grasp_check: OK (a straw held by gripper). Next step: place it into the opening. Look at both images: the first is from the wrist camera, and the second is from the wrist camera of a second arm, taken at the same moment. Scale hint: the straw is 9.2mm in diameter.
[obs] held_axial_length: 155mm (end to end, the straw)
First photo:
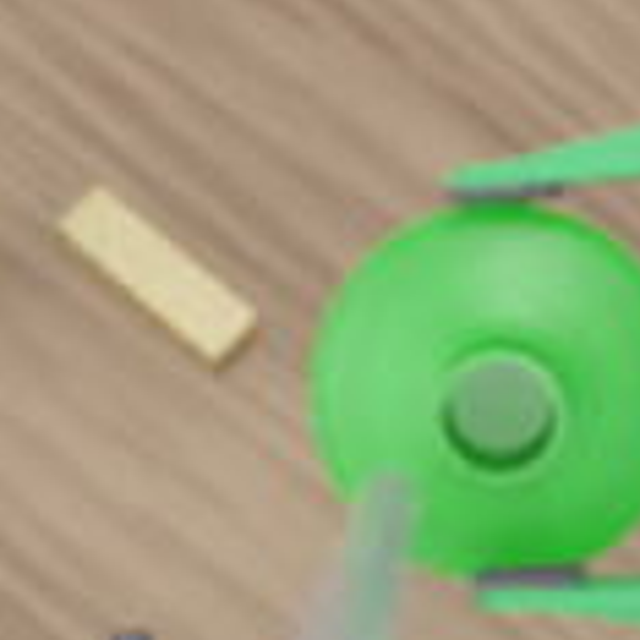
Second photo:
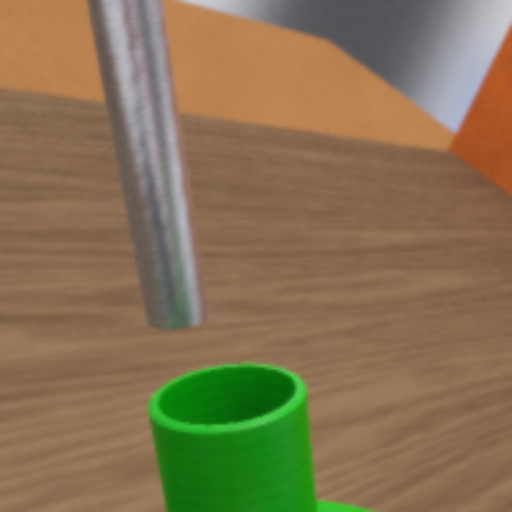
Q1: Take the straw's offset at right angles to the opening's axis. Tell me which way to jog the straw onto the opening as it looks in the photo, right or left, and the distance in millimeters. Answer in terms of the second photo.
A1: Right, 5 millimeters
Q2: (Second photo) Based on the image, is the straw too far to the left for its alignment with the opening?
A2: Yes
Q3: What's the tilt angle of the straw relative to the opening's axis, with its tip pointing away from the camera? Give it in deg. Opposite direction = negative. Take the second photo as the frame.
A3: 2
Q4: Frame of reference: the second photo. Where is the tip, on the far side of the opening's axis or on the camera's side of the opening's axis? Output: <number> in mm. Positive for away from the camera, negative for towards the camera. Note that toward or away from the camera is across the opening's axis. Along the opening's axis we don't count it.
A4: 19
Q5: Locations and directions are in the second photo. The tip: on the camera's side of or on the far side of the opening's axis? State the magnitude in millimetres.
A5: far side, 19 mm
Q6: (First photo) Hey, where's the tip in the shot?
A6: (389, 496)
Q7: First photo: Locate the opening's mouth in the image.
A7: (499, 417)
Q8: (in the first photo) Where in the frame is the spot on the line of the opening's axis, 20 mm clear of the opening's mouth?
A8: (498, 431)
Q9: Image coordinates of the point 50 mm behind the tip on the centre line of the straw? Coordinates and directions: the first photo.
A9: (369, 560)
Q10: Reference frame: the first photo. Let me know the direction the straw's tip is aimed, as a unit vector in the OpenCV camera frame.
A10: [-0.03, -0.05, 1.00]
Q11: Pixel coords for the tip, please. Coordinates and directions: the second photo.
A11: (178, 318)
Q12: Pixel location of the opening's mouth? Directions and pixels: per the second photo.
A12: (228, 393)
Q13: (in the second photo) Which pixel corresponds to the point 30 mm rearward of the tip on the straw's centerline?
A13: (143, 108)
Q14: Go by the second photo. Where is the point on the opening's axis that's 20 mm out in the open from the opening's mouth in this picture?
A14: (208, 243)
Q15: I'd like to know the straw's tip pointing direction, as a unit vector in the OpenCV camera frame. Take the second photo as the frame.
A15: [0.04, 0.91, 0.41]
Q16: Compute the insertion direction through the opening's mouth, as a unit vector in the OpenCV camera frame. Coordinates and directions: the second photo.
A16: [0.04, 0.92, 0.39]
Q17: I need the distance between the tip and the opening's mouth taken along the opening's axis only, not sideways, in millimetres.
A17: 5 mm
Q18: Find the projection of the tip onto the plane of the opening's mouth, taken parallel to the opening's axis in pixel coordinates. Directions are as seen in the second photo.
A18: (182, 347)
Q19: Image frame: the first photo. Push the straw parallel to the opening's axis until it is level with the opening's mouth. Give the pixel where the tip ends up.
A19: (391, 491)
